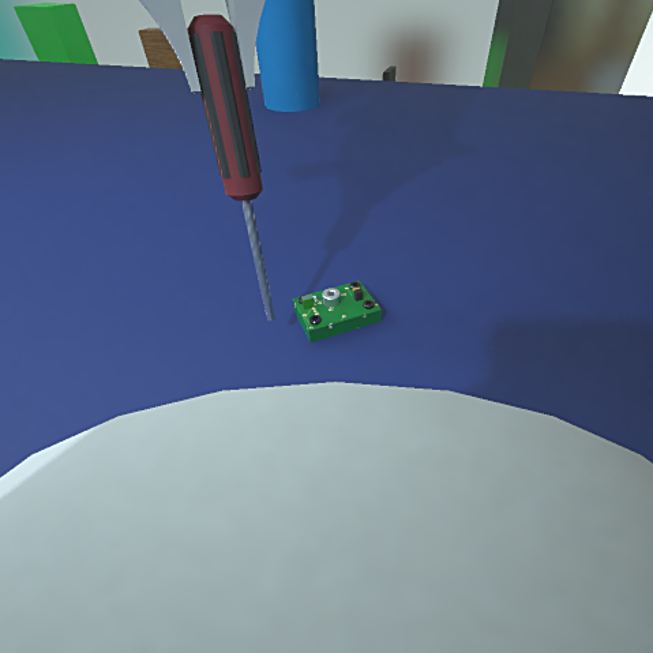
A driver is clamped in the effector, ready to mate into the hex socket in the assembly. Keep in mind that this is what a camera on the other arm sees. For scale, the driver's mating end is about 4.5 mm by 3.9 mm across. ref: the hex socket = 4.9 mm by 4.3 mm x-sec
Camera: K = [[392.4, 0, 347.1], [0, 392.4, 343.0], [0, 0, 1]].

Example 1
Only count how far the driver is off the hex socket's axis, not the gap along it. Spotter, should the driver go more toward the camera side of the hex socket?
No
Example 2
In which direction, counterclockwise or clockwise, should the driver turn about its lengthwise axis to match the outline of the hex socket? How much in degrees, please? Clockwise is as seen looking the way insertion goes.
Hard to tell from this view: somewhere between 45° clockwise and 19° counterclockwise. I'd look again from closer, or from another side.
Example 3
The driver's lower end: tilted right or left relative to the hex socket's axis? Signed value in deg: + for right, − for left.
+1
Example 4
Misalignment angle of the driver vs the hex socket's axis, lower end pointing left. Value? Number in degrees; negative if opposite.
-1
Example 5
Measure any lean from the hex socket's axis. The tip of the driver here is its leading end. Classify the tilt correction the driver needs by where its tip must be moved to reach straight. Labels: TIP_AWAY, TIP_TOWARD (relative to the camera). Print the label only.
TIP_AWAY
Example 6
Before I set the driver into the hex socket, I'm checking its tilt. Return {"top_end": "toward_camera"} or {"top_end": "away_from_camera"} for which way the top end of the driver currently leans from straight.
{"top_end": "away_from_camera"}
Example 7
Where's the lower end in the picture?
[271, 319]
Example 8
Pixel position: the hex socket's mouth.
[331, 293]
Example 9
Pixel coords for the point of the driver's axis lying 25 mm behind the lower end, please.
[262, 275]
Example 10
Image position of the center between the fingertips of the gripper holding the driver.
[223, 91]
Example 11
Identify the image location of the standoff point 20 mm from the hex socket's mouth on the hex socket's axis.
[329, 262]
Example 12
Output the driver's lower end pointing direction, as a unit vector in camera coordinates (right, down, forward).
[0.07, 0.83, 0.55]
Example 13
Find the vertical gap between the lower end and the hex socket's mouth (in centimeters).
0.05
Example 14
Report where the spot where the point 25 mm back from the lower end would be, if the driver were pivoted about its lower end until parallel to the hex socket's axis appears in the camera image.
[263, 280]
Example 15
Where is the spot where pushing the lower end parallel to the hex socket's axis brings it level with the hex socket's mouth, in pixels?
[271, 320]
